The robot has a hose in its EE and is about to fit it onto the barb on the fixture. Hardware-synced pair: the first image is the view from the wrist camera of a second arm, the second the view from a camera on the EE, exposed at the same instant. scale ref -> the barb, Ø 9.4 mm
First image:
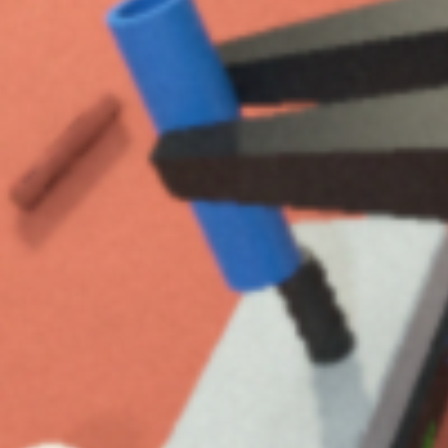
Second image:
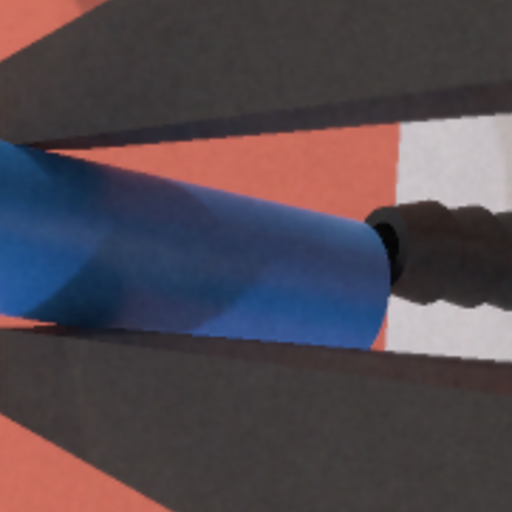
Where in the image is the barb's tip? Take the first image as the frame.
(290, 258)

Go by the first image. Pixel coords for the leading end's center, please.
(264, 269)

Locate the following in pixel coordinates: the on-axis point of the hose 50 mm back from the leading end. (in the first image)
(146, 3)

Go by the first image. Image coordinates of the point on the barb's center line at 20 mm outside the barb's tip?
(246, 164)

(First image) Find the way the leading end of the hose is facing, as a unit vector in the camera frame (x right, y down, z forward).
[0.34, 0.74, 0.58]

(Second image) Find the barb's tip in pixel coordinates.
(381, 248)

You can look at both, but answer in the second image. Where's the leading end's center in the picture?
(343, 296)

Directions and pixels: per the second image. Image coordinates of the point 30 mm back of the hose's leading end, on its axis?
(40, 236)

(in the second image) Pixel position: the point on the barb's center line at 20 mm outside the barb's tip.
(187, 230)

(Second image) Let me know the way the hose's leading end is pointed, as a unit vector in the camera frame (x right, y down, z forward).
[0.89, 0.18, 0.42]

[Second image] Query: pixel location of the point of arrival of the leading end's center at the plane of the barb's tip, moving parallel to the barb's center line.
(359, 297)

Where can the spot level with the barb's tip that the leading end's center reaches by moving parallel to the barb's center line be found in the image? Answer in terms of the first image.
(267, 277)

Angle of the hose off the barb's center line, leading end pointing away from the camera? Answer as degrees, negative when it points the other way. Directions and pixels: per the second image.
-2

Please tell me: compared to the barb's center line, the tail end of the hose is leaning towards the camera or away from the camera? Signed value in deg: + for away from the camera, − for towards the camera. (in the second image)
2

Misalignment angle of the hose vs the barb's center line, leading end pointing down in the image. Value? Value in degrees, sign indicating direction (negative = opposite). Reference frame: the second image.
6

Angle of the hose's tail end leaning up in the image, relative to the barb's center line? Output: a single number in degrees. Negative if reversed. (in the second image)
6

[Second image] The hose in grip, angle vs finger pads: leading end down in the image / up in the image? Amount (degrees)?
Down, 10°

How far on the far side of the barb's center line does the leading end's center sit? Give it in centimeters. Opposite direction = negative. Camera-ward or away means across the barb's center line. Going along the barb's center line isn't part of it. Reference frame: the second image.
0.25

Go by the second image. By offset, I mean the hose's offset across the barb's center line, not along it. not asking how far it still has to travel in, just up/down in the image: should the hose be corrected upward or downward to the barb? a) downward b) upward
b

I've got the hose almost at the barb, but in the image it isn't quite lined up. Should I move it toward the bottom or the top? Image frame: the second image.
top

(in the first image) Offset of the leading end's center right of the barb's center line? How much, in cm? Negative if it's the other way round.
-0.47

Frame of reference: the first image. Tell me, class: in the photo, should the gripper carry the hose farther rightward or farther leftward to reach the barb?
It should carry it farther rightward.
